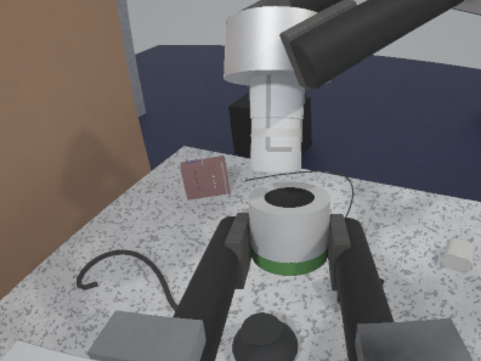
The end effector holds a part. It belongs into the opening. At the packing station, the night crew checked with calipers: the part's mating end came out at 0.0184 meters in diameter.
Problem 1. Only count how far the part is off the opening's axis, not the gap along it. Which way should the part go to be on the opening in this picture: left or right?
right

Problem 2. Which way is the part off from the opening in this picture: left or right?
left

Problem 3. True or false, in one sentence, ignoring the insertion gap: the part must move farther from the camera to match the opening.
True, it must move farther from the camera.

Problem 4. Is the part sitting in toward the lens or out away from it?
in

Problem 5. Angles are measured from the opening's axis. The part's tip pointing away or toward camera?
toward

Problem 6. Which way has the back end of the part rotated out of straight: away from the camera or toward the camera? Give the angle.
Away from the camera, 15.5°
